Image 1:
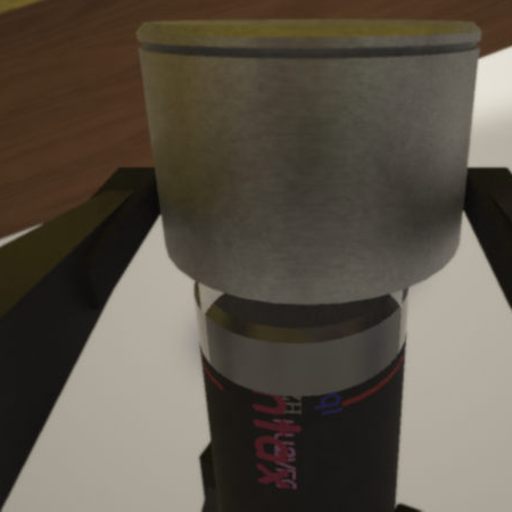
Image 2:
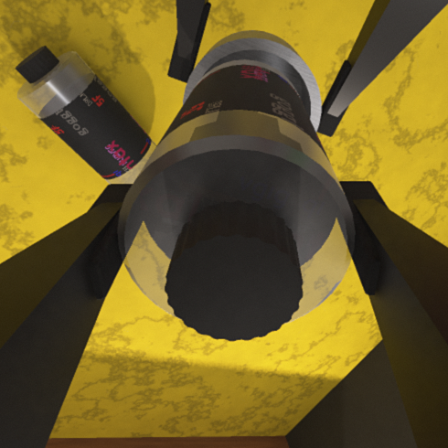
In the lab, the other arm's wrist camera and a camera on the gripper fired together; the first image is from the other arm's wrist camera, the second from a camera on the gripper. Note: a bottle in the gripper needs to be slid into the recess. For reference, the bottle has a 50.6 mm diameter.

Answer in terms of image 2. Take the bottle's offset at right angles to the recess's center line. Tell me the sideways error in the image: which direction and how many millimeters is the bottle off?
Left, 3 mm
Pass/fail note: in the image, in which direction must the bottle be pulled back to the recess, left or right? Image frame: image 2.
Right
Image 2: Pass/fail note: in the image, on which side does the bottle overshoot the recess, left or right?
Left
